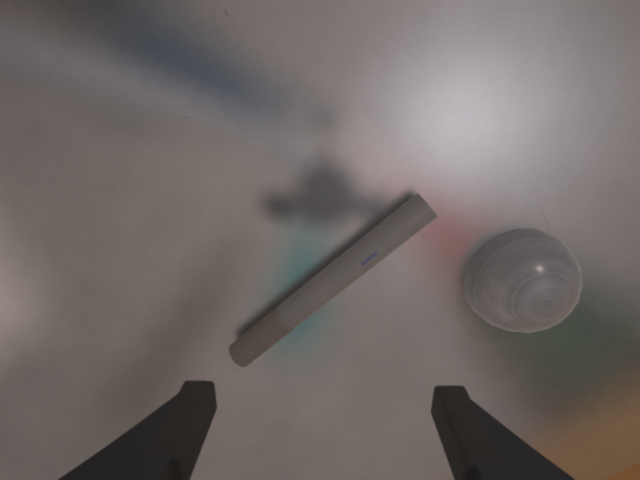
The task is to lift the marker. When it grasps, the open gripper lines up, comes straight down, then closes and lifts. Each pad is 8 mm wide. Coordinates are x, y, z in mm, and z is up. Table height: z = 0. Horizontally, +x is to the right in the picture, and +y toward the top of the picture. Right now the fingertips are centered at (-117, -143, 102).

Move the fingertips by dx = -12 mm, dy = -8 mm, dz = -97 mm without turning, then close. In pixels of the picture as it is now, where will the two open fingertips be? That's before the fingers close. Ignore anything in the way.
(248, 279) and (361, 281)

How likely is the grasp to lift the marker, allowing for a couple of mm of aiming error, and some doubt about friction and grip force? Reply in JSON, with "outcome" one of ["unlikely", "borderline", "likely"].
{"outcome": "likely"}

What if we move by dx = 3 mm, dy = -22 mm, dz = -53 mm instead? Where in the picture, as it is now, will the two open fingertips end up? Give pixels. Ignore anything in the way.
(262, 346) and (401, 349)

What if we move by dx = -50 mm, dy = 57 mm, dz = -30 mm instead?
(75, 187) and (268, 189)

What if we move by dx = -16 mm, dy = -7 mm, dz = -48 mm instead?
(214, 326) and (361, 328)

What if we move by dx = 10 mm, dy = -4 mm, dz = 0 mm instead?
(250, 405) and (464, 409)

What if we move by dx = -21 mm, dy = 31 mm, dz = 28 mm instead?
(52, 373) and (379, 379)
